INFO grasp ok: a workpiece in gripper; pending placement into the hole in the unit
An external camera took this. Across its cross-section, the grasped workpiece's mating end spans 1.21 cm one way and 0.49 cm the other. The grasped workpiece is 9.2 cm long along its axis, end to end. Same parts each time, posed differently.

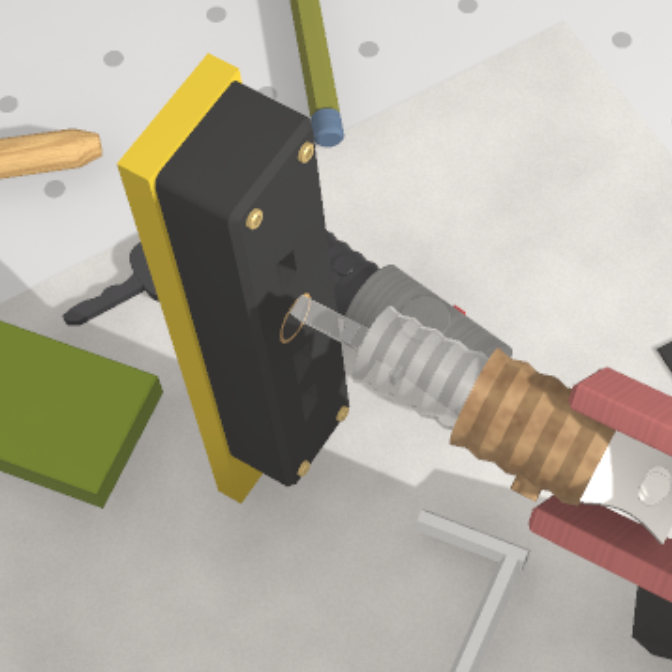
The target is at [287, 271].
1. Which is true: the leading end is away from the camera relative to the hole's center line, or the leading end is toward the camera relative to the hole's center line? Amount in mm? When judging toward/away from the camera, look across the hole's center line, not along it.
toward, 4 mm
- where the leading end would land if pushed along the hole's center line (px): [269, 290]

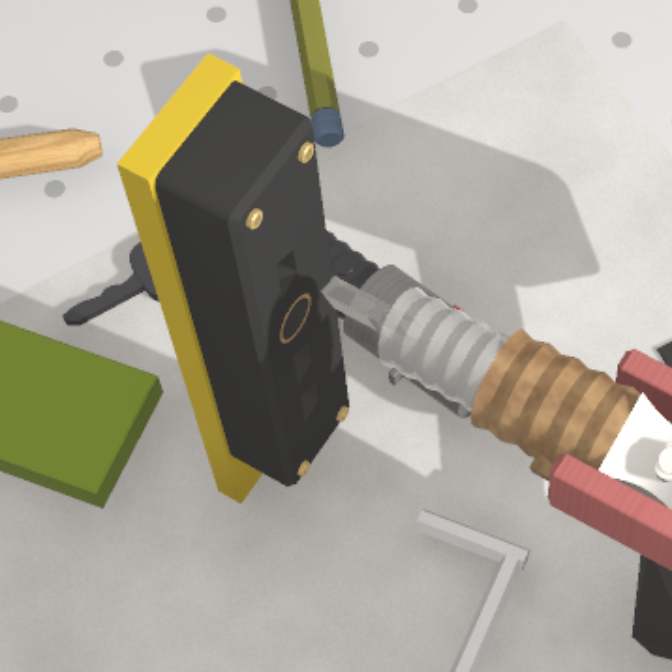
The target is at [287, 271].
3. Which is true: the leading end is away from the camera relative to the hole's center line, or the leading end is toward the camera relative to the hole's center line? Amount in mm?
away, 5 mm
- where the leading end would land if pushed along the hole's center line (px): [296, 271]

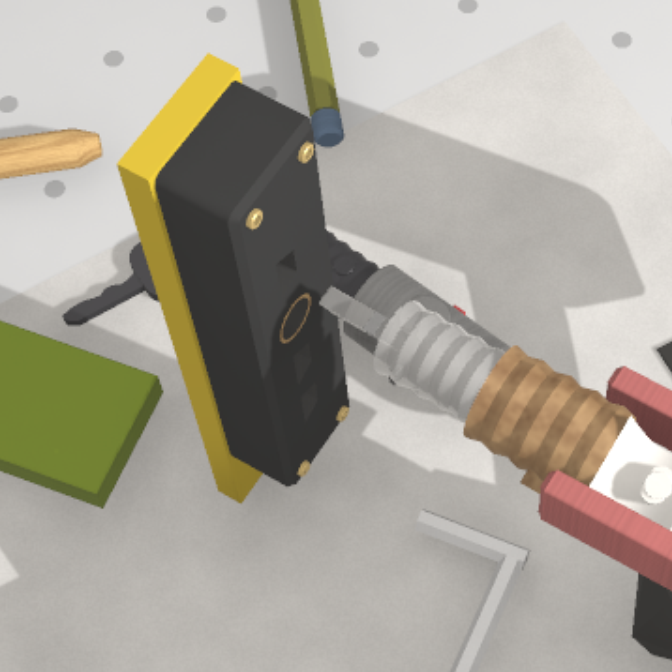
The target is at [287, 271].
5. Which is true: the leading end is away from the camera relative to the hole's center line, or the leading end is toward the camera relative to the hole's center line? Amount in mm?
away, 11 mm
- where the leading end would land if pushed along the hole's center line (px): [300, 282]

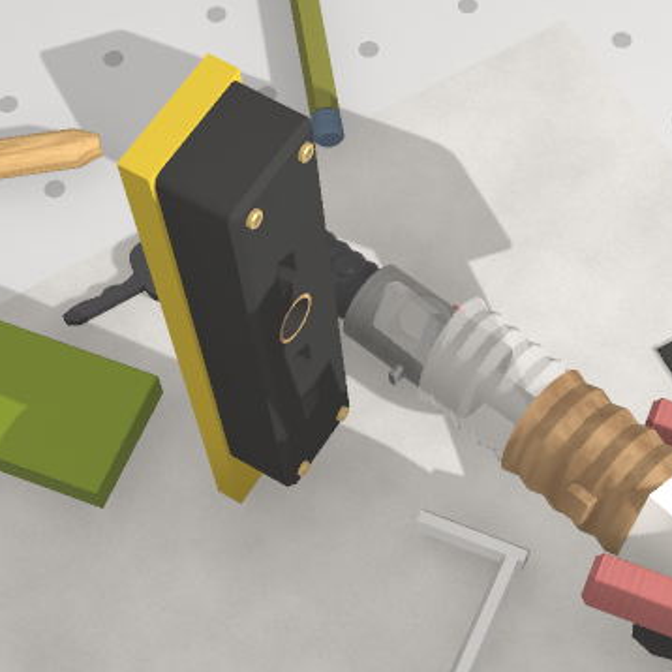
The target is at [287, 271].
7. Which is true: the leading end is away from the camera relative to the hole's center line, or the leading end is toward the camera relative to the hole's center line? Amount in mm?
toward, 10 mm
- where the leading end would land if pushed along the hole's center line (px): [282, 243]

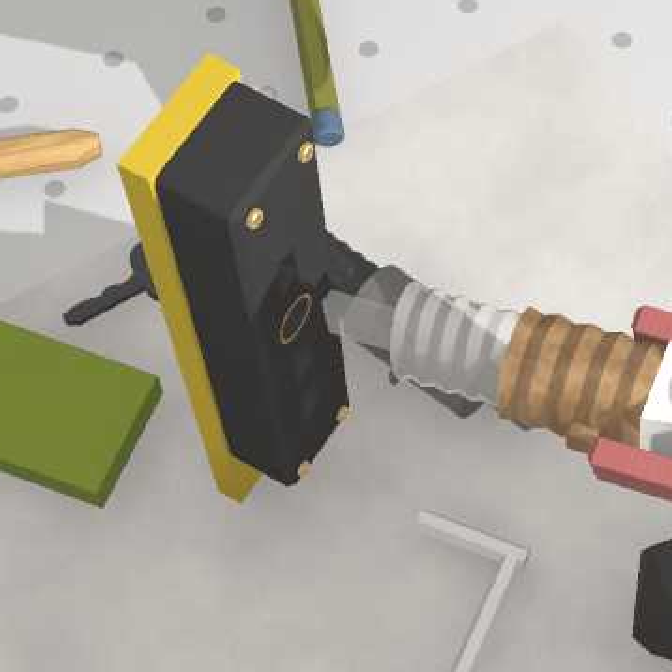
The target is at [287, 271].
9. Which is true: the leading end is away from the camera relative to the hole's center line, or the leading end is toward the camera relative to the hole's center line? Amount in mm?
toward, 5 mm
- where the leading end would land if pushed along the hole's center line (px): [273, 278]

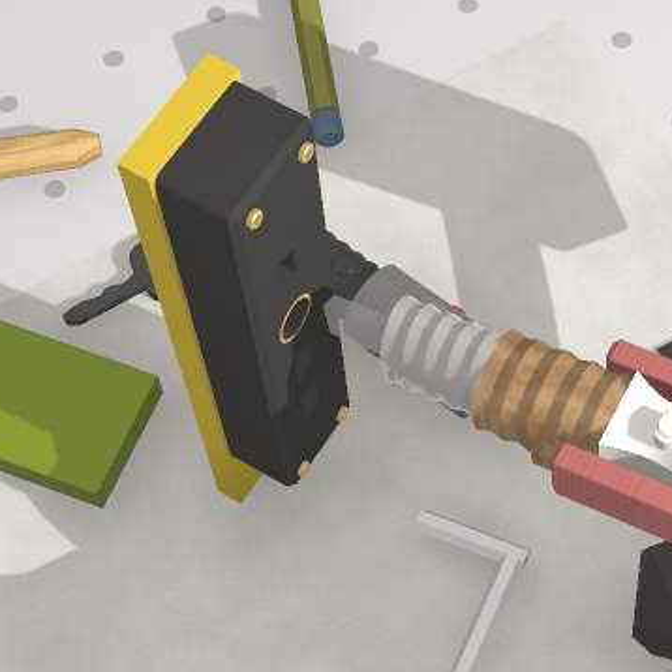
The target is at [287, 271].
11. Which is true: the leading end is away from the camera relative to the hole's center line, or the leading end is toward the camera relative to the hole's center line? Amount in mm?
away, 24 mm
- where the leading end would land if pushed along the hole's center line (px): [313, 302]

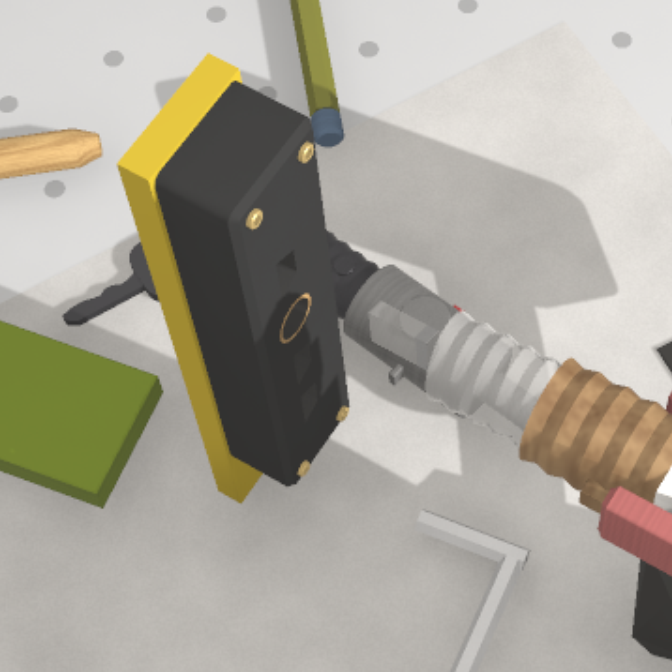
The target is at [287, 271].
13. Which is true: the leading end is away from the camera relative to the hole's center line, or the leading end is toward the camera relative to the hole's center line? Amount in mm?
0 mm
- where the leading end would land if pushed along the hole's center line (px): [287, 271]

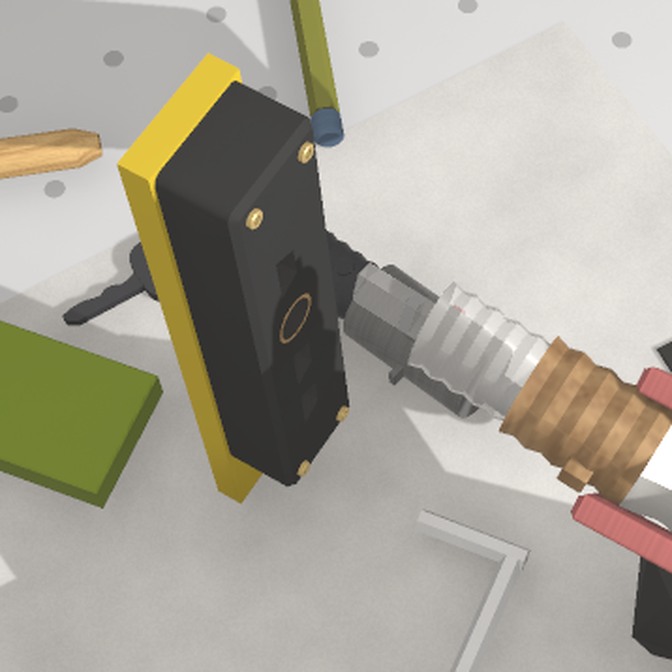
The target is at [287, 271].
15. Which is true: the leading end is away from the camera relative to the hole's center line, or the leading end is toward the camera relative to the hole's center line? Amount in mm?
toward, 2 mm
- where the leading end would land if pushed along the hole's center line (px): [297, 245]
